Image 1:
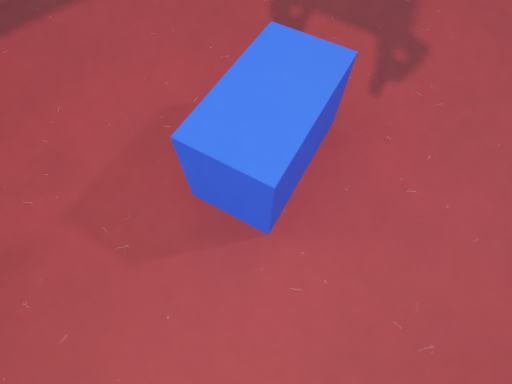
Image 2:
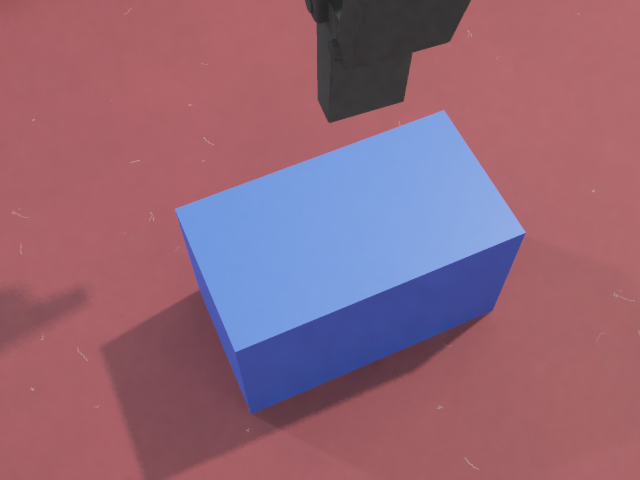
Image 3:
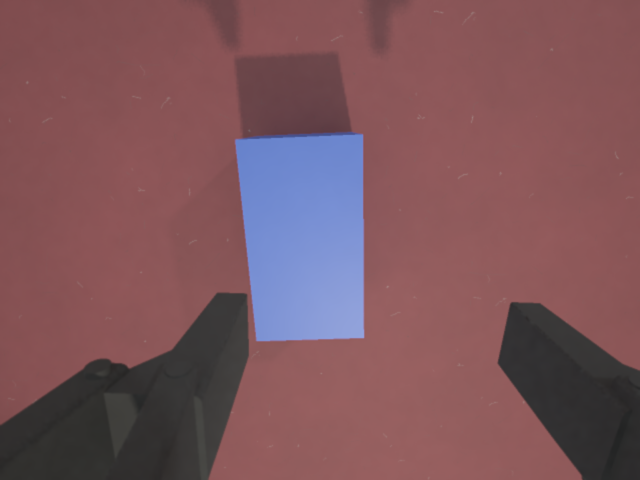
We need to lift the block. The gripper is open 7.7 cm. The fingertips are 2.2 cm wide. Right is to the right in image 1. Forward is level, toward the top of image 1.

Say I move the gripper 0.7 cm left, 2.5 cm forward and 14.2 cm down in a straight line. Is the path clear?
No.
